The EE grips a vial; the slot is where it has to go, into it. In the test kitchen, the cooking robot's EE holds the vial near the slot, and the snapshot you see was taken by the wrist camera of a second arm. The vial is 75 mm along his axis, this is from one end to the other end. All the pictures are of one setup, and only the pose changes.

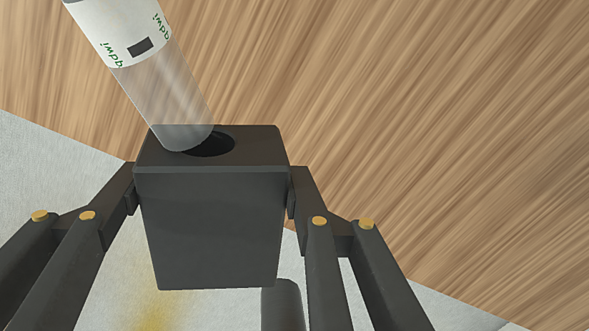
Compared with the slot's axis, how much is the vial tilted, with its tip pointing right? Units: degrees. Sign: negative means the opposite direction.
20
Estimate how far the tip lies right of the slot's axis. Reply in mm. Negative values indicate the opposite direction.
-6.8
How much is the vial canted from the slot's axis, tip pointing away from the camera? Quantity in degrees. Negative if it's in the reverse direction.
13
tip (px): (188, 131)
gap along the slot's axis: 4.3 mm

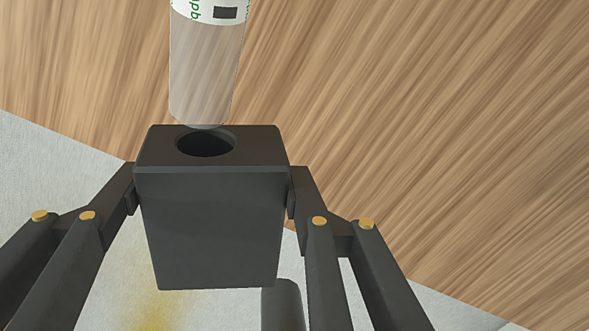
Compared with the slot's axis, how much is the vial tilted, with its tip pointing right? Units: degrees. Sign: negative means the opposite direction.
-8
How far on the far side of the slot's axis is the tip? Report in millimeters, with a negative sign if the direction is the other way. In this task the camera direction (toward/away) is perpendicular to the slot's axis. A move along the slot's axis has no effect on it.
-1.2
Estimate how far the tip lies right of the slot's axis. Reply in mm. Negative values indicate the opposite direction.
-1.9
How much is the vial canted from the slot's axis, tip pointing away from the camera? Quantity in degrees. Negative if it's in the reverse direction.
13
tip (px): (199, 111)
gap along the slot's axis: 12.9 mm

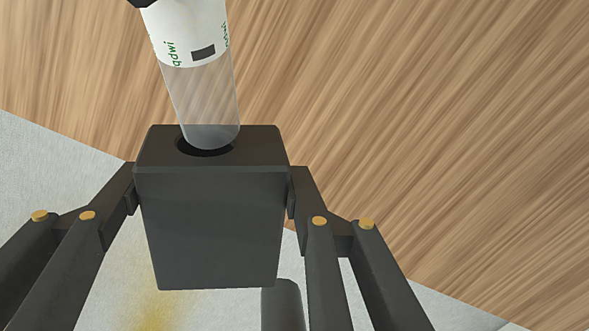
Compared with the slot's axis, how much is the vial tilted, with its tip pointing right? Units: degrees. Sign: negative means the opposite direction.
8
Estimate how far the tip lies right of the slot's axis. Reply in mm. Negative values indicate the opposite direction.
2.5
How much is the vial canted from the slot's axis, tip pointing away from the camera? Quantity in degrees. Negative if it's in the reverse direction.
20
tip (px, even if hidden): (211, 128)
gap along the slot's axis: 5.3 mm

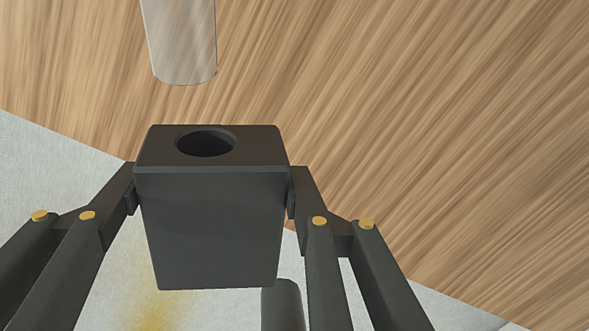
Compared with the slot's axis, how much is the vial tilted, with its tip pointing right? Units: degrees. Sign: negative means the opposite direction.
1
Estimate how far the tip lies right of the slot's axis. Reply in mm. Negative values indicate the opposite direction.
-5.7
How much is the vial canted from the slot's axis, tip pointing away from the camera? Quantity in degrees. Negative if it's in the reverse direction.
8
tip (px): (186, 72)
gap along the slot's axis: 27.1 mm

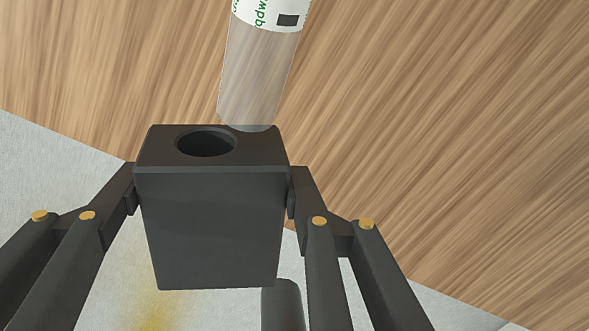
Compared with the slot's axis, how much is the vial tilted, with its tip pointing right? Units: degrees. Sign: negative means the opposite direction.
-9
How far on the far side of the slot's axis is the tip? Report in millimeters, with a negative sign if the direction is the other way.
0.1
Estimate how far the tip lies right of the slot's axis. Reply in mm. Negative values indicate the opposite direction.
15.5
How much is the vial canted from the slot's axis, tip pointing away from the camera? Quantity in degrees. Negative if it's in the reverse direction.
11
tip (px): (244, 116)
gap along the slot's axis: 10.7 mm

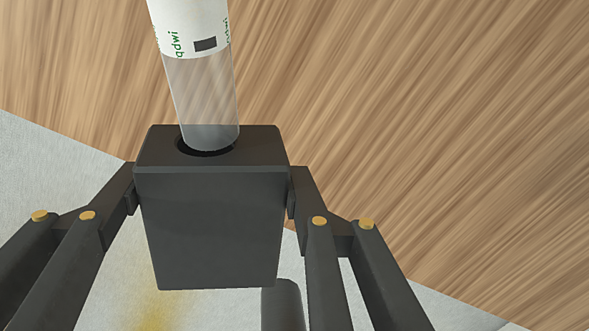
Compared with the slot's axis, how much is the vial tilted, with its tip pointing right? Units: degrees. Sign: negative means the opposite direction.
7
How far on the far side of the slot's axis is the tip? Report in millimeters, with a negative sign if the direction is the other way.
0.2
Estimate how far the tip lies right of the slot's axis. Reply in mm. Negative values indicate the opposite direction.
2.3
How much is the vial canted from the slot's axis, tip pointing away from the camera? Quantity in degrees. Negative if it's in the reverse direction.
11
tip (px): (211, 134)
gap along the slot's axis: 2.8 mm

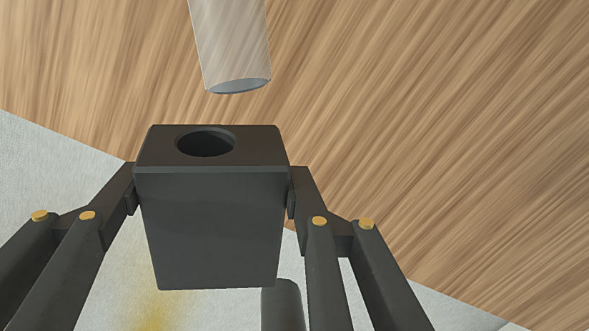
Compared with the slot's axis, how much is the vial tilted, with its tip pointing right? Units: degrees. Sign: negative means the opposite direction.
9
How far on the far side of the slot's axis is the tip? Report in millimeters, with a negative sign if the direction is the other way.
-9.3
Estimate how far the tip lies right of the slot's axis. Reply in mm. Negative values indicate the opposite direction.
12.4
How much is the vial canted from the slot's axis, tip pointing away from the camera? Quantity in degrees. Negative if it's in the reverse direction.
-6
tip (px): (238, 85)
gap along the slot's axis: 25.7 mm

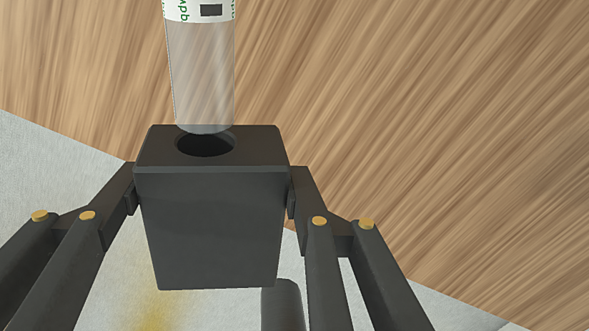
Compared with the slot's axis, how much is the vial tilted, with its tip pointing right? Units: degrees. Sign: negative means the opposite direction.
0
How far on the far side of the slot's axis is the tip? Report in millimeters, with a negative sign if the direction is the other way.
0.0
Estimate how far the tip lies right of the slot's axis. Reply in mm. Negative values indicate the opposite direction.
0.0
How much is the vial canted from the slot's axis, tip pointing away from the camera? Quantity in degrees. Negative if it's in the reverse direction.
0
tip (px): (205, 122)
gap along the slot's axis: 8.1 mm
